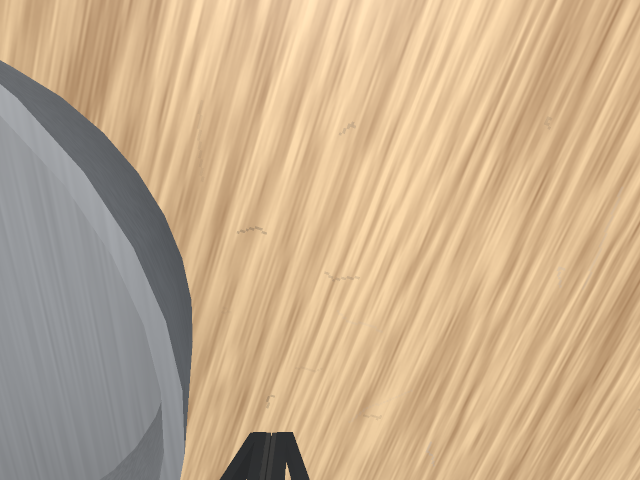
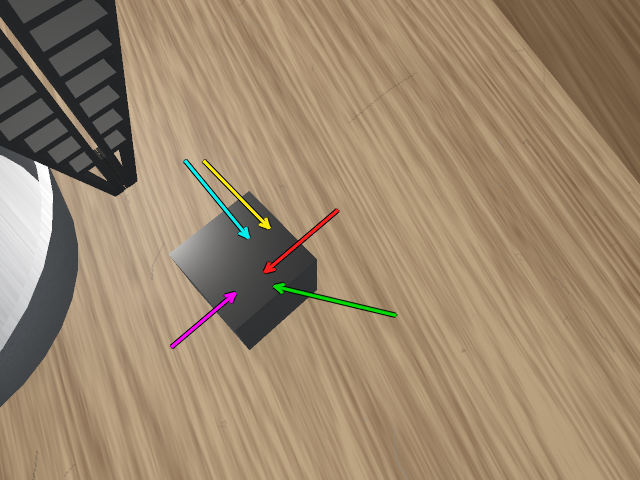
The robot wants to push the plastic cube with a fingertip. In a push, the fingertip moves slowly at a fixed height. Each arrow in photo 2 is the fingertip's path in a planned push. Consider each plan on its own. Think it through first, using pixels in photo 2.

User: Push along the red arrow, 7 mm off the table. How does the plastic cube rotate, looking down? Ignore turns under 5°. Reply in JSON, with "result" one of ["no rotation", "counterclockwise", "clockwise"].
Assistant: Center of mass: (249, 273)
Path: (337, 210) to (265, 271)
The line of the push goes through the center of mass.
That leaves almost no lever to turn it.
Answer: {"result": "no rotation"}

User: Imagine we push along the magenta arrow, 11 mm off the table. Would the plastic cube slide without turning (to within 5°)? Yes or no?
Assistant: Center of mass: (249, 273)
Path: (172, 346) to (234, 293)
The line of the push goes through the center of mass.
That leaves almost no lever to turn it.
Answer: Yes
